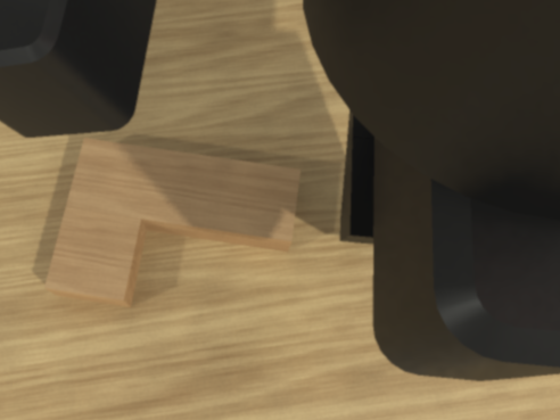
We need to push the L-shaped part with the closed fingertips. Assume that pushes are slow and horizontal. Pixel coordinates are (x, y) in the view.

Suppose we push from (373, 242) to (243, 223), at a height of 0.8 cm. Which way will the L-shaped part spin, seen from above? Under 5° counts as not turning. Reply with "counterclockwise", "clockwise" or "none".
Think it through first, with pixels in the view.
In the view, it goes mostly left.
The center of mass is at (163, 211).
The push's line passes through the center of mass.
Pushing left, through the center of mass, slides it with almost no turn.
Answer: none
